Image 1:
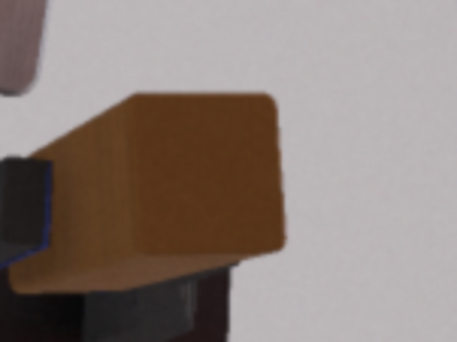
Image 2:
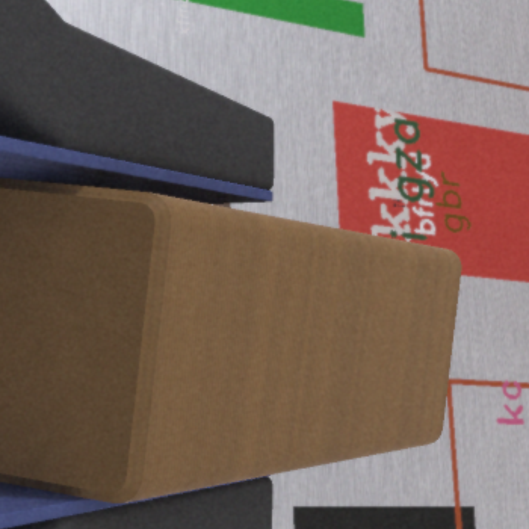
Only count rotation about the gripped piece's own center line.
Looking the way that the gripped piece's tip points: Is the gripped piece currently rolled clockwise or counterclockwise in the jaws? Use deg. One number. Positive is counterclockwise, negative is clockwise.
-7
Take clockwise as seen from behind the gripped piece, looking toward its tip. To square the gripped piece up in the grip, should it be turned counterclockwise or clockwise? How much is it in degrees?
Counterclockwise, 7°
